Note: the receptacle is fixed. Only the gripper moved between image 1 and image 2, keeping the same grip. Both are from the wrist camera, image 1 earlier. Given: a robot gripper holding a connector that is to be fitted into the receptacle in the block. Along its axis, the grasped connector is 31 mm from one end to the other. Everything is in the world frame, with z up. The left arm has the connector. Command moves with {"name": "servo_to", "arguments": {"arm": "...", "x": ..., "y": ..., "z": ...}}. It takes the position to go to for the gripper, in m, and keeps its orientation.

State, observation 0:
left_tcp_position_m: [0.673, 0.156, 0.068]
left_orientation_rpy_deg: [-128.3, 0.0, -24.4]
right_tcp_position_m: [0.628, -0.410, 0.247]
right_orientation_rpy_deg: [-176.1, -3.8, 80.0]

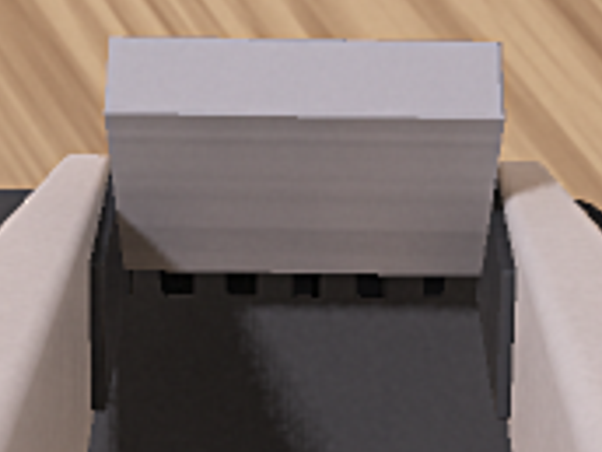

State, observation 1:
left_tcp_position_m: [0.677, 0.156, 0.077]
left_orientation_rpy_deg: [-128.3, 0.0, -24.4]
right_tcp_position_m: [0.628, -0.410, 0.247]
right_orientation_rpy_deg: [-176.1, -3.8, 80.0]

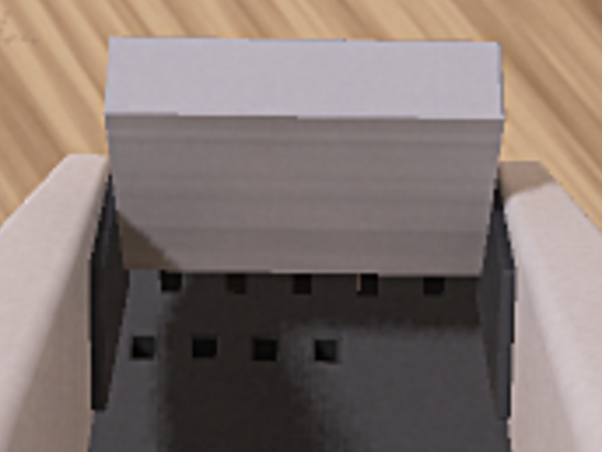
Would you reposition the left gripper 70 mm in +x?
{"name": "servo_to", "arguments": {"arm": "left", "x": 0.747, "y": 0.156, "z": 0.077}}
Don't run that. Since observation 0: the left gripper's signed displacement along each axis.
[0.004, 0.000, 0.009]
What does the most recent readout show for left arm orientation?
[-128.3, 0.0, -24.4]
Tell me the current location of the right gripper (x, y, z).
[0.628, -0.410, 0.247]
